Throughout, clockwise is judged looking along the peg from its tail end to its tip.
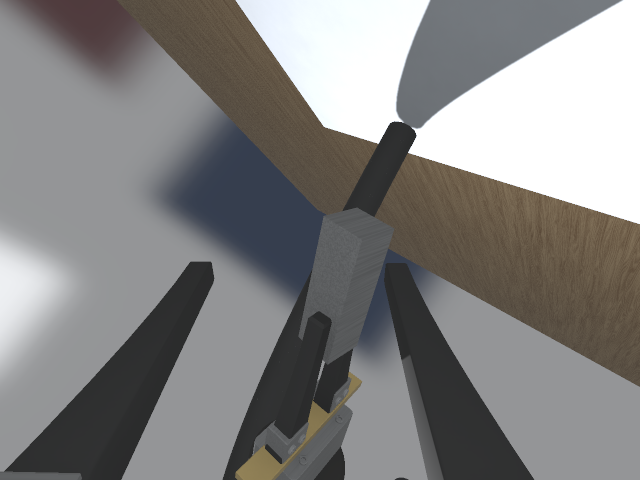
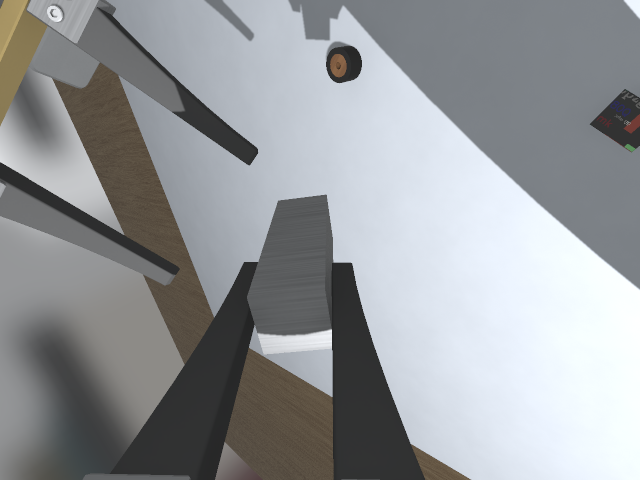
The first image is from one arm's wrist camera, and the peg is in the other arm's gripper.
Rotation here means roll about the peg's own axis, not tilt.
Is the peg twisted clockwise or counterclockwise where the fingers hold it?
counterclockwise
